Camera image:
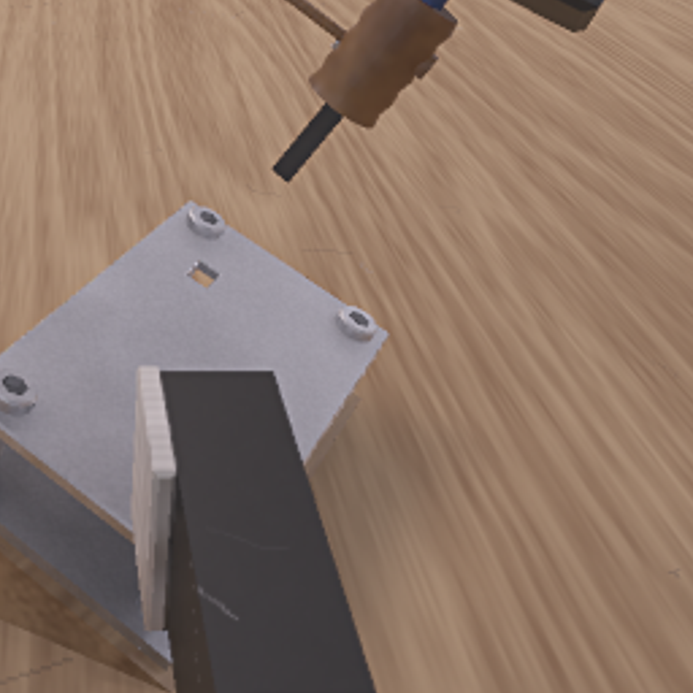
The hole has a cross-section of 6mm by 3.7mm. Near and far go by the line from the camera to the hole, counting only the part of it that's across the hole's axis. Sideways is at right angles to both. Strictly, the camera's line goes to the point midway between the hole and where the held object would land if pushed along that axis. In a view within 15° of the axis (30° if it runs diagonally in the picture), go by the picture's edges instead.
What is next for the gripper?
Tilt the held object's tail end 9° left and 10° toward the camera, pivoting on its tip. Roll it 4° clockwise, as seen from its tail end. Shift the held object 3 mm left and 7 mm away from the camera. Then guide it straight in.
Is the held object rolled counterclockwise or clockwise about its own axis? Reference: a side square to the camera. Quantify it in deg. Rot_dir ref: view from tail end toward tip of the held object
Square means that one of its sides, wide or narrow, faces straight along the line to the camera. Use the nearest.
Hard to tell from this view: somewhere between 26° clockwise and 7° counterclockwise. A closer look or another angle would help.
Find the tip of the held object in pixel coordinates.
(282, 172)
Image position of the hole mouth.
(203, 273)
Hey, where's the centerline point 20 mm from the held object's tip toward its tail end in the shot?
(369, 68)
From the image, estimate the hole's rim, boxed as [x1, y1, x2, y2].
[186, 260, 220, 287]
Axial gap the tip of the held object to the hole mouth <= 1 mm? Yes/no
no
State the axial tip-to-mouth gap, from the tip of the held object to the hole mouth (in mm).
27
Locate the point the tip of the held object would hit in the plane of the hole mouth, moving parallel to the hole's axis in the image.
(207, 302)
